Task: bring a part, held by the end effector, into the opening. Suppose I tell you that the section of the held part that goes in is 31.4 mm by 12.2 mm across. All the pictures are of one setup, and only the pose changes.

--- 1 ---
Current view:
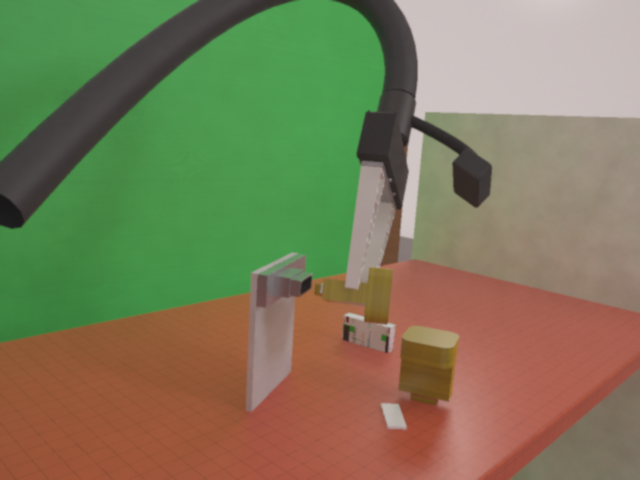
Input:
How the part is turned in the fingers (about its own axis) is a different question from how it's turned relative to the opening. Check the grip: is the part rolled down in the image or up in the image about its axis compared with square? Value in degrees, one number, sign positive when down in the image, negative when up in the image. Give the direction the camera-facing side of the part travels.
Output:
12

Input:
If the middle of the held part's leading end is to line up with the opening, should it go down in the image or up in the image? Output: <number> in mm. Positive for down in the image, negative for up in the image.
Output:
-3.3
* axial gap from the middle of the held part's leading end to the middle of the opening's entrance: 10.5 mm

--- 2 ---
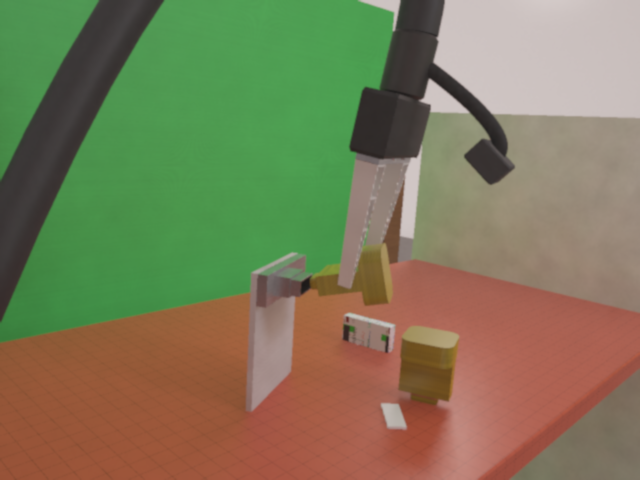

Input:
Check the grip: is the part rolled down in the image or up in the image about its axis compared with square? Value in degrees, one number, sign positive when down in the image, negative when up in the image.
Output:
2

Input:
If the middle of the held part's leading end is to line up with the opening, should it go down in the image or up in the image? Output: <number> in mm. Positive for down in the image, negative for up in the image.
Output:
4.9
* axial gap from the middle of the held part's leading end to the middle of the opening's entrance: 7.9 mm

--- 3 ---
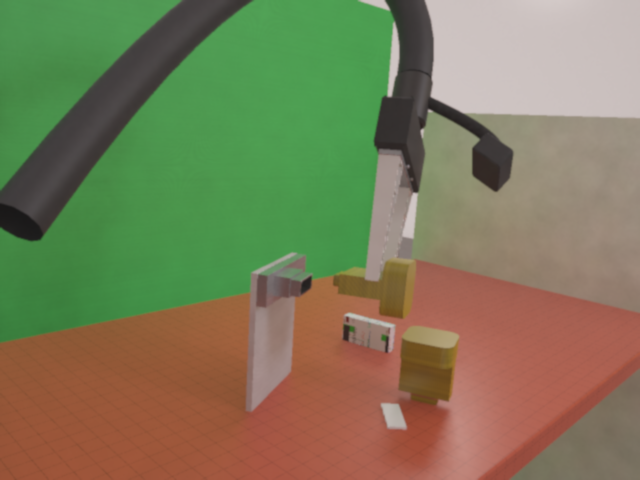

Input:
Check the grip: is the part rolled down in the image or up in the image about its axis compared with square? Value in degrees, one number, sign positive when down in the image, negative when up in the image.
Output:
21

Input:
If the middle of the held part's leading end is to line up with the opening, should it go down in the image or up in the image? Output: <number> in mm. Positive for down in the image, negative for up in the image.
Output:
11.6
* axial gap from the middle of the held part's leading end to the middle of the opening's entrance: 28.9 mm
